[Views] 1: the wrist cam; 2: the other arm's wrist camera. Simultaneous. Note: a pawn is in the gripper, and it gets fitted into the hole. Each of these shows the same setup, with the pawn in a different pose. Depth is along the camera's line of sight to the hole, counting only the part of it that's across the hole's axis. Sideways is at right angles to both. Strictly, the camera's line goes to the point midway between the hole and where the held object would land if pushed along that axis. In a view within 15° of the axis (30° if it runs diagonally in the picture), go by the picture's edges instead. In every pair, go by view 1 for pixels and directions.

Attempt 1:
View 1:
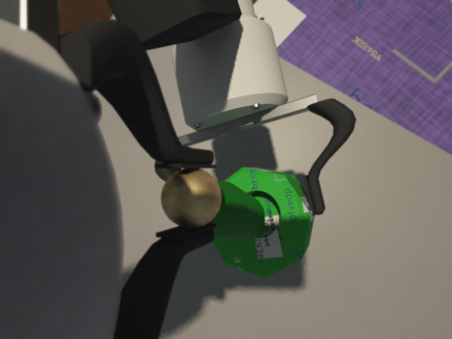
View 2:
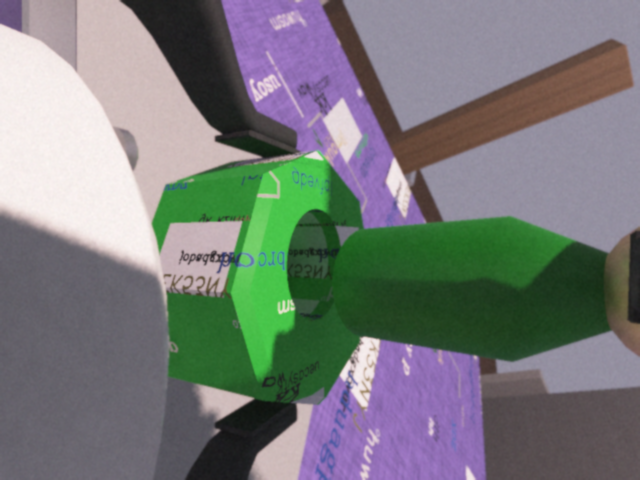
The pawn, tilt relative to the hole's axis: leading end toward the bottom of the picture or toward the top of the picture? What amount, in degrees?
15 degrees down
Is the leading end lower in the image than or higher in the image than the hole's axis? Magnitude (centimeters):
0.1 cm higher
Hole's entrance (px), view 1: [257, 214]
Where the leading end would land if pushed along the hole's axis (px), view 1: [251, 213]

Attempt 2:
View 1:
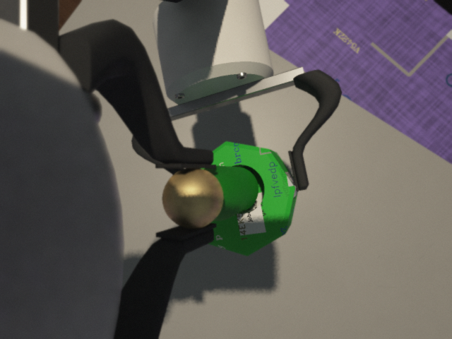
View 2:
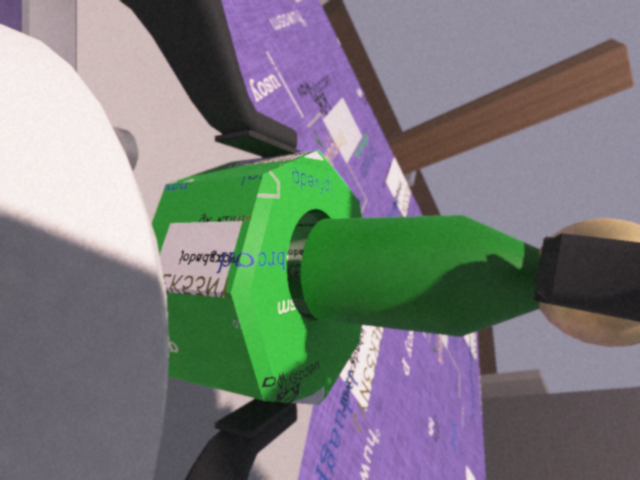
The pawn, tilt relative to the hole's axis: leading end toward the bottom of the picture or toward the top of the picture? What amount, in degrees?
0 degrees
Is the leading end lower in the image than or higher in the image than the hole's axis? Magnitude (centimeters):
0.0 cm
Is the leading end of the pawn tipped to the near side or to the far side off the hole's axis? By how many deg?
0 degrees
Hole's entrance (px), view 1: [240, 189]
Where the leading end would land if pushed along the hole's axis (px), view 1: [238, 188]

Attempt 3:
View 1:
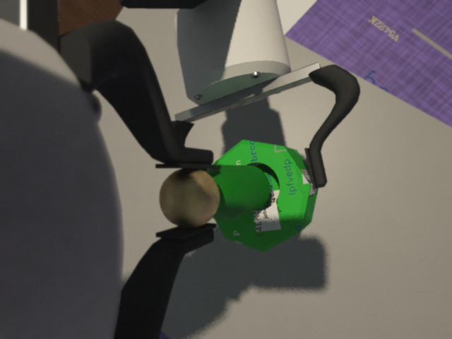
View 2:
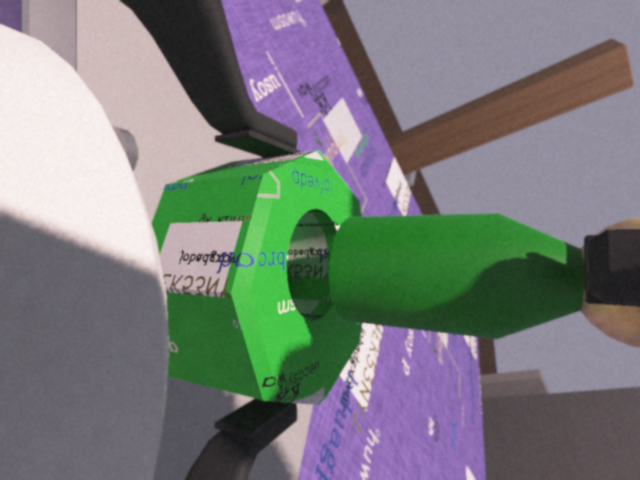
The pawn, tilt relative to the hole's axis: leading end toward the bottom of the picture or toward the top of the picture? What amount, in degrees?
0 degrees
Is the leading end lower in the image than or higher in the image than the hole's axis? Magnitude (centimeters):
0.0 cm
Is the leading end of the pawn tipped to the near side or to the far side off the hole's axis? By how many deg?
0 degrees
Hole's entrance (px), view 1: [256, 186]
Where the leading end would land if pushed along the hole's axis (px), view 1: [255, 187]

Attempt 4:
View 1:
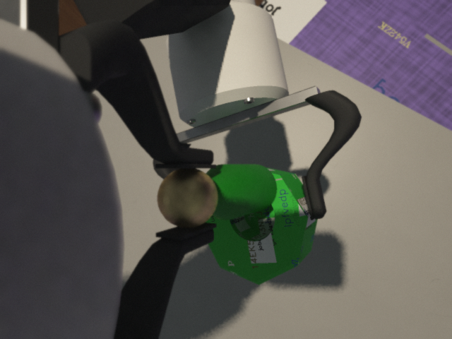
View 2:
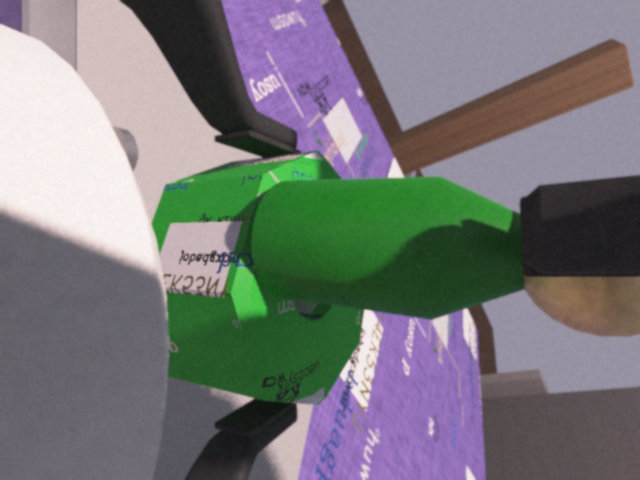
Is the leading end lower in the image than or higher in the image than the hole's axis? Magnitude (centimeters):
1.3 cm higher
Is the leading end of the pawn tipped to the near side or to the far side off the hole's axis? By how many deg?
3 degrees to the near side
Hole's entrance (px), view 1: [250, 215]
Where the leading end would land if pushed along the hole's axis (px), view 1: [256, 187]

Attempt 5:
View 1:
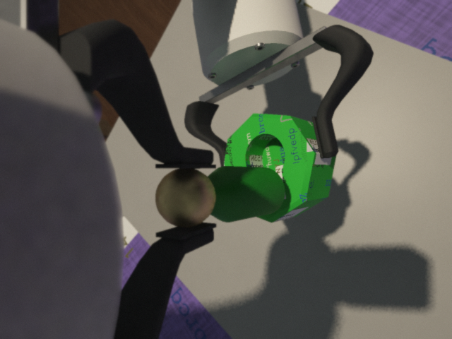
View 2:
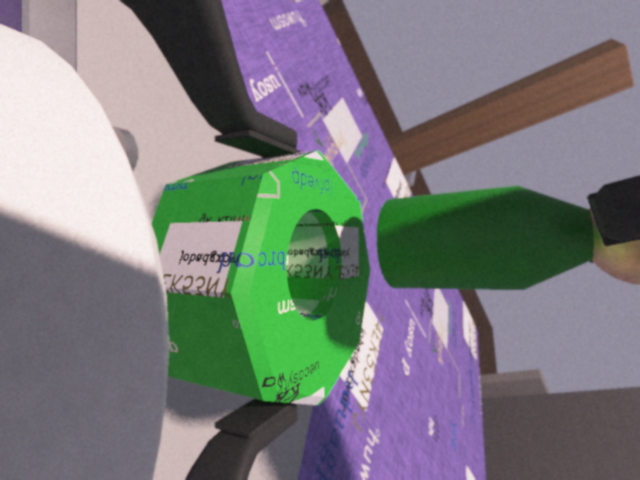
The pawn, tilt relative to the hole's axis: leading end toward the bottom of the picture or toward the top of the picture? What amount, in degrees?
1 degree down
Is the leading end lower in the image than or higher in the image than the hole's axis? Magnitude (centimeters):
1.7 cm lower
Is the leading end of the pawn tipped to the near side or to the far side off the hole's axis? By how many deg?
3 degrees to the far side
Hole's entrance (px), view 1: [263, 157]
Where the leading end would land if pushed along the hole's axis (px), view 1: [277, 189]
